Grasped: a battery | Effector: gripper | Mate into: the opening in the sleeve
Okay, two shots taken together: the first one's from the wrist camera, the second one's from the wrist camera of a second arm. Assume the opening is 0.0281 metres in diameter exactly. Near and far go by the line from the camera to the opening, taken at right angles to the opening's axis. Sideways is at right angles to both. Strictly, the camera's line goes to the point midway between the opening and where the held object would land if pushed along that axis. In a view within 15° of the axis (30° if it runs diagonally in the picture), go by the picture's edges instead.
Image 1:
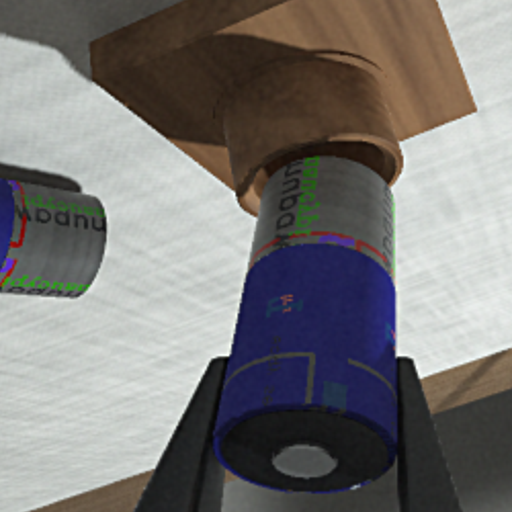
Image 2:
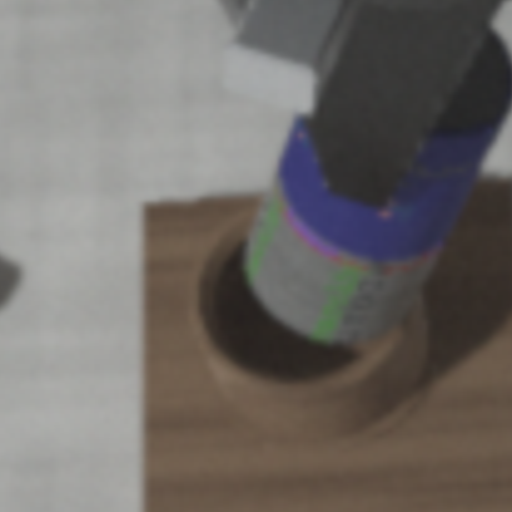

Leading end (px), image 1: (328, 206)
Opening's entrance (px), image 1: (322, 183)
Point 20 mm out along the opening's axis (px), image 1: (344, 271)
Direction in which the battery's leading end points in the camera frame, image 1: [0.00, -0.65, 0.76]
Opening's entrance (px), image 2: (301, 290)
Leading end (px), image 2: (330, 272)
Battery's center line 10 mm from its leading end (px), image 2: (347, 234)
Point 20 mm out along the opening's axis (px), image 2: (278, 228)
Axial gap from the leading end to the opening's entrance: 8.4 mm
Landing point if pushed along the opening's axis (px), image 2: (339, 297)
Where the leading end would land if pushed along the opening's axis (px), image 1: (319, 169)

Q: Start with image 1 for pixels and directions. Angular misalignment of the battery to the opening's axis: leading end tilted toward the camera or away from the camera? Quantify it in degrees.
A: 21 deg away

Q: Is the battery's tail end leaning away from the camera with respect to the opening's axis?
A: No

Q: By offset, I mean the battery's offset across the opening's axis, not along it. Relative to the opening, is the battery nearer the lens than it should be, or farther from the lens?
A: Nearer

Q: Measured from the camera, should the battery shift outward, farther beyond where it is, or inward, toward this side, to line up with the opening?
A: Outward

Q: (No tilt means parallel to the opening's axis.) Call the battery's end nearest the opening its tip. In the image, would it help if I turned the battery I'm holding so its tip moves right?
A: No

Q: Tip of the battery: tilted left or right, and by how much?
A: Right by 13°

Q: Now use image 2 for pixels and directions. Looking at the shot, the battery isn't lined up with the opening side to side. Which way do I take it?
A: Left
